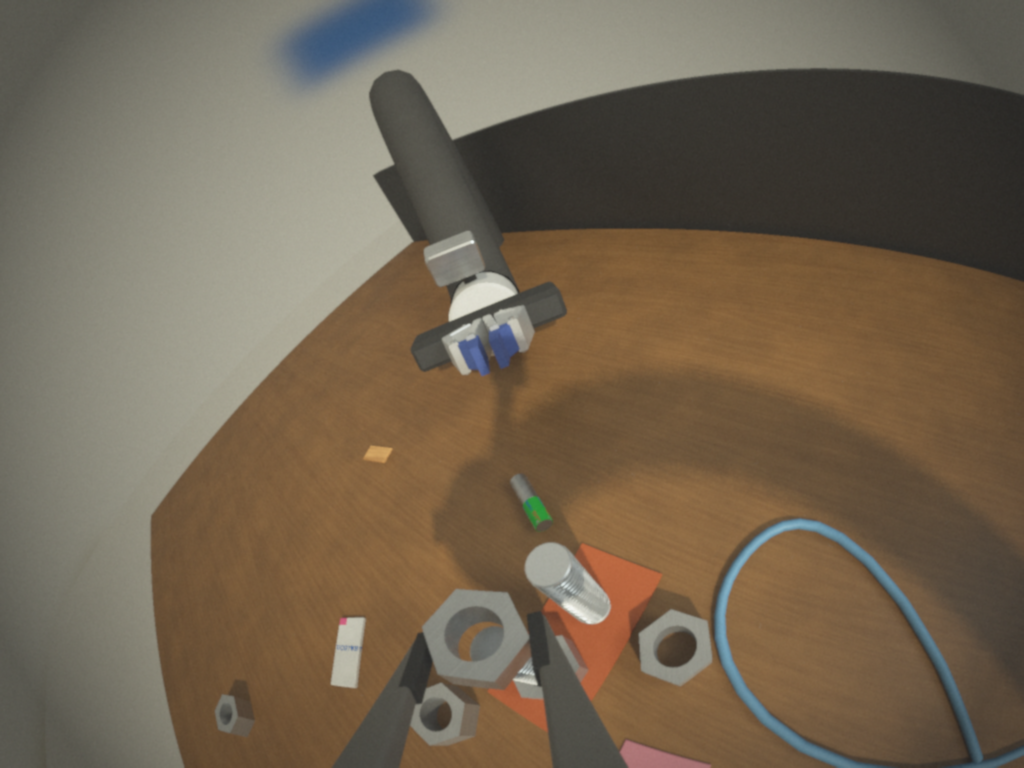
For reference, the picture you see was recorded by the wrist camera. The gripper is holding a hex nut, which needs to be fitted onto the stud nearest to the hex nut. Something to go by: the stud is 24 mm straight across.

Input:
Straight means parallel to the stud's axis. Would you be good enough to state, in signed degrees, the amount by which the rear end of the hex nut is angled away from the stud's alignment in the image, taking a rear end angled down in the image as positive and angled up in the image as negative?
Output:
-10°
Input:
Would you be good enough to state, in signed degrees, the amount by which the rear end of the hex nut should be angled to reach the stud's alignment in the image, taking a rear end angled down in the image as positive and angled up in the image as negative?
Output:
+10°
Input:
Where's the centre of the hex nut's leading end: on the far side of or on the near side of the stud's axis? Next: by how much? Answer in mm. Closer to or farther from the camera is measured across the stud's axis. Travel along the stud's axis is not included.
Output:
0.1 mm to the near side
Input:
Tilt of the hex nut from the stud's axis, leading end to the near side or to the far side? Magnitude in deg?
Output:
11° to the far side
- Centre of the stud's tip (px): (491, 649)
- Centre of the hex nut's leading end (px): (485, 646)
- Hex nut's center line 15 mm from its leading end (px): (477, 637)
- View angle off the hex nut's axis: 20°
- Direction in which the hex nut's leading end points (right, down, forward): [0.17, 0.78, 0.61]
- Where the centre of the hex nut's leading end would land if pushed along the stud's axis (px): (491, 649)
